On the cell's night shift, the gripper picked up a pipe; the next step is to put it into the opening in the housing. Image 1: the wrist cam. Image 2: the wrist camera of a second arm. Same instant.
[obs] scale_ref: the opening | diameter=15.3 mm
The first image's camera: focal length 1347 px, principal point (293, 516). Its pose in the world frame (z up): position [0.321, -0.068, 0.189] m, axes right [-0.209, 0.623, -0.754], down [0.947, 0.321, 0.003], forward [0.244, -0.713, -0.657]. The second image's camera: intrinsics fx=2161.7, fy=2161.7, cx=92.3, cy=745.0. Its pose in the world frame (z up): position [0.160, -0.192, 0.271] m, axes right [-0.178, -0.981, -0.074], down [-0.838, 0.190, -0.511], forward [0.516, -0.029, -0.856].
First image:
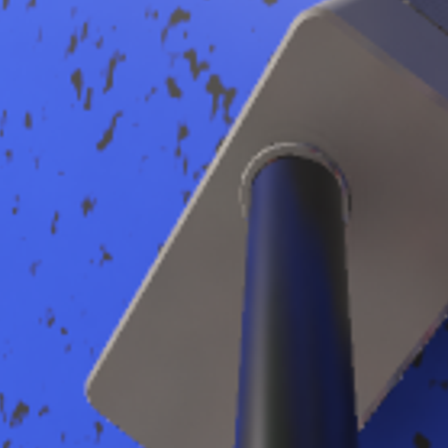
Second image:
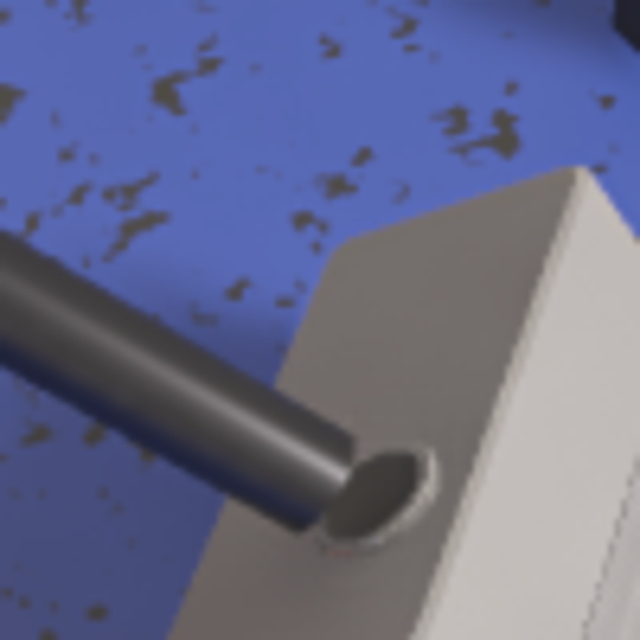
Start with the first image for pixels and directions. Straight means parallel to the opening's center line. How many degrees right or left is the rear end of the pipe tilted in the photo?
20° right.

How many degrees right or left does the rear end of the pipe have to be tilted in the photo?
20° left.

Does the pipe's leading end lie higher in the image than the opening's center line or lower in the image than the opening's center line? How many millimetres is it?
higher, 2 mm

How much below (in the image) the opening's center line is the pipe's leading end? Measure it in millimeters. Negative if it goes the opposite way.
-2

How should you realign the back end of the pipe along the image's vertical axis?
Tilt it up

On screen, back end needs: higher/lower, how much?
Higher, 8°

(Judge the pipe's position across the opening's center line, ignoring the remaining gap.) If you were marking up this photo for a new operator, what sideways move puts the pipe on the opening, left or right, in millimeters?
Left, 3 mm

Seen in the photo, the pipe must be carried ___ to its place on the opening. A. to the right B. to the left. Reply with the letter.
B
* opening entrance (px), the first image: (292, 201)
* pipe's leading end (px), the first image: (295, 201)
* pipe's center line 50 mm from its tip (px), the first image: (296, 368)
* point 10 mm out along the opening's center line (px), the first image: (270, 219)
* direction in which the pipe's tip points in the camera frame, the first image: [0.00, -0.61, 0.79]
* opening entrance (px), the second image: (370, 495)
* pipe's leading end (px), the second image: (322, 484)
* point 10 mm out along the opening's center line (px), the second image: (327, 446)
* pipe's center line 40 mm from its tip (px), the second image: (55, 329)
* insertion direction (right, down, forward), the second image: [0.62, 0.57, 0.54]
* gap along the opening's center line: 7 mm
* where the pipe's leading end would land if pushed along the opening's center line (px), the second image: (353, 518)
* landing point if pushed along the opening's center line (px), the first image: (310, 189)

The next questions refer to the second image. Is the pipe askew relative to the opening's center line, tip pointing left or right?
right

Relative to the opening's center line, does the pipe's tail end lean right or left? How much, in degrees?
left, 17°
